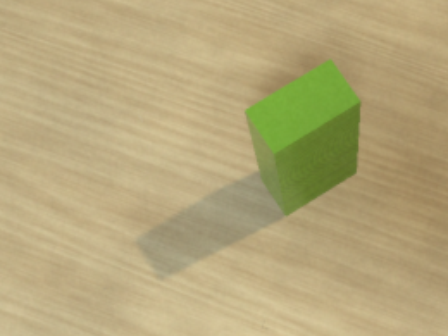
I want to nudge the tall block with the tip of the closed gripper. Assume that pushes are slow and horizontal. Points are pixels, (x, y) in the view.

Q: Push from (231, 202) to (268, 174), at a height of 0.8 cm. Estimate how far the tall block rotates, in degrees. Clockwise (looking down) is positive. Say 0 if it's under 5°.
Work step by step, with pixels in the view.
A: In the view, it goes mostly right.
The center of mass is at (306, 144). Projected to the push's height, it's at (308, 171).
The push's line passes above the center of mass.
Pushing right, above the center of mass, turns it clockwise.
Answer: 8
